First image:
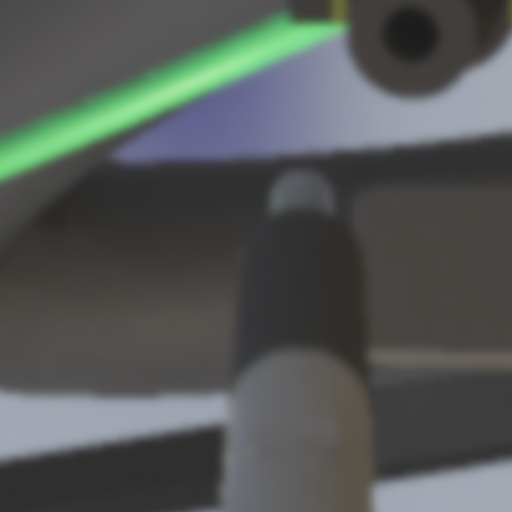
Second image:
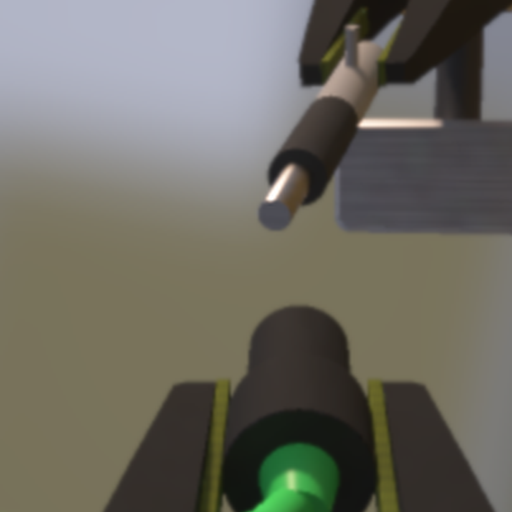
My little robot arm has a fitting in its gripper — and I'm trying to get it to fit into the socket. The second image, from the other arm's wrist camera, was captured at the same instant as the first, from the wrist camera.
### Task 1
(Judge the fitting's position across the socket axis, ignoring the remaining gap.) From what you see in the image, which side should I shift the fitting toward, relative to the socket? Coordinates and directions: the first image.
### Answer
The right

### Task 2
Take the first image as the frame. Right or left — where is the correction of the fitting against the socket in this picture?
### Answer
Right

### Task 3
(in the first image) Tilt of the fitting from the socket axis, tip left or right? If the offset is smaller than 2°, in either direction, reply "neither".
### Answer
left

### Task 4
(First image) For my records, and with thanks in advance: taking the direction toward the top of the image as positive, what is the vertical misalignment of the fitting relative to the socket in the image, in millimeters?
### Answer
-5.8 mm

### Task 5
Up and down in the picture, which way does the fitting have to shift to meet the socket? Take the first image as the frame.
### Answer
Up

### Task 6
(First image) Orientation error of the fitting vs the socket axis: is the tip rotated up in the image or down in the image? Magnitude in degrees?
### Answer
up, 2.1°

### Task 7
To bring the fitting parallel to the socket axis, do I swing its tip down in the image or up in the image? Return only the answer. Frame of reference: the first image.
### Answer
down
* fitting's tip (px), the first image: (302, 199)
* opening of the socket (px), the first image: (410, 34)
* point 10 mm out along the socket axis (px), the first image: (387, 63)
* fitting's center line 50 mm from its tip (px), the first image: (298, 505)
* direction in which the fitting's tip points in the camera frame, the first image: [-0.02, -0.34, 0.94]
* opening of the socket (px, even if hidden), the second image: (299, 351)
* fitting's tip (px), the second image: (274, 215)
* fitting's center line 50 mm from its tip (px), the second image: (345, 99)
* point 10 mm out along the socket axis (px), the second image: (299, 313)
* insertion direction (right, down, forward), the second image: [0.00, 0.37, -0.93]
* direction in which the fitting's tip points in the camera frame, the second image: [-0.21, 0.41, -0.89]
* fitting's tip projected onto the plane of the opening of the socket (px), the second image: (269, 302)
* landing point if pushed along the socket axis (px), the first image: (375, 104)

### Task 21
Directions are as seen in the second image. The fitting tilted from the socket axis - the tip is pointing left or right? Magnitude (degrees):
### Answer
left, 11.9°
